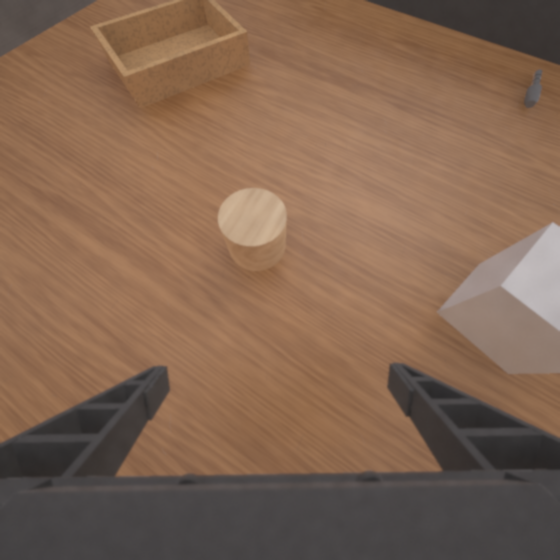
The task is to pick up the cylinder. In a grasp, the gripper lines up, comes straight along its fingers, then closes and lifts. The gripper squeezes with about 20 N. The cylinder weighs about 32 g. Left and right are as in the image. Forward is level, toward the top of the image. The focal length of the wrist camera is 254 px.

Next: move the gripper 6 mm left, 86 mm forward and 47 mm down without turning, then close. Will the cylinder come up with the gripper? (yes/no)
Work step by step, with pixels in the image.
Open fingertips: (206, 246) and (334, 245)
Their height above the table: 12 mm
Way in: clear.
The fingers overlap it by 28 mm from their tips.
Width at the pads: 41 mm
Once gripped, the pads press on it about 10° from head-on.
Weight: about 32 g
Center of mass: (255, 231)
The pads can hold that.
Answer: yes
